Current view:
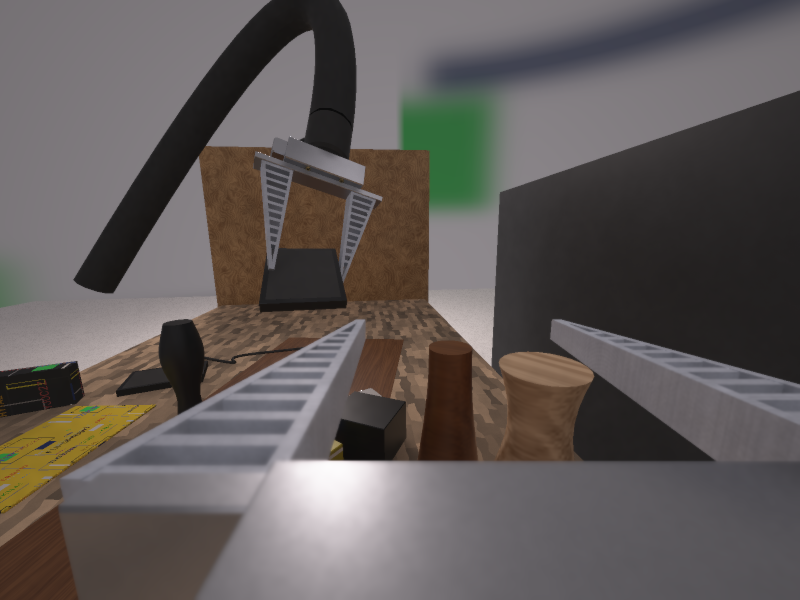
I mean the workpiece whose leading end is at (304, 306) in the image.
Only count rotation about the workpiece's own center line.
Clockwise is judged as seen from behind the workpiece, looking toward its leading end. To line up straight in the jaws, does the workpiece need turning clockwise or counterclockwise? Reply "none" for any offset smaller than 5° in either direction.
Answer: Counterclockwise

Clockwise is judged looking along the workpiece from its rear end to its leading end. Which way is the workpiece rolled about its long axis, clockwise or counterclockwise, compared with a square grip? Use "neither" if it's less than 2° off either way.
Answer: Clockwise

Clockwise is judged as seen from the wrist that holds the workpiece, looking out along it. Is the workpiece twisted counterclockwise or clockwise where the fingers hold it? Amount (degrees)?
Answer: Clockwise, 16°
